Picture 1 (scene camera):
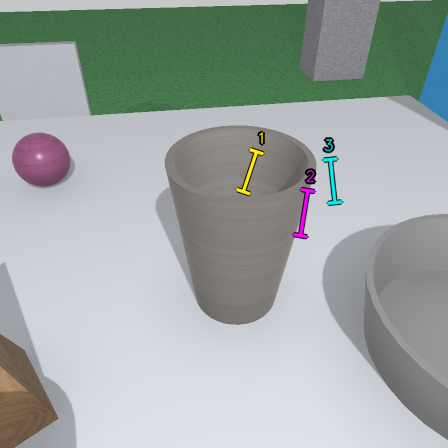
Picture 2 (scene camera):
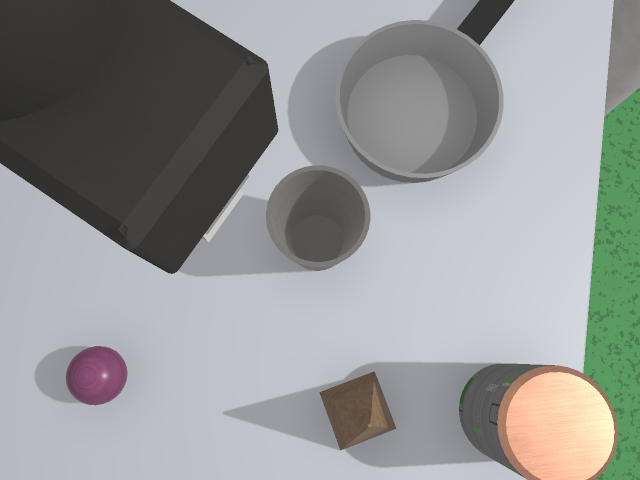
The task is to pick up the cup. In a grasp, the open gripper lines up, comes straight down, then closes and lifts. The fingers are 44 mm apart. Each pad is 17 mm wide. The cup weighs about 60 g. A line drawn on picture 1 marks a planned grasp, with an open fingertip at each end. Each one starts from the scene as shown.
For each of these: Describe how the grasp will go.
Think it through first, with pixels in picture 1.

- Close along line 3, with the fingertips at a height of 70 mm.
Open fingertips: (334, 202) and (330, 159)
Way in: clear.
Between the pads: nothing. They close 6 mm to the side of it.
Answer: The fingers miss it, and close on air.

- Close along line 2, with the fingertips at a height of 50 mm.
Open fingertips: (300, 235) and (307, 190)
Way in: a finger hits the cup at (315, 166).
Answer: A finger hits the cup on the way in.
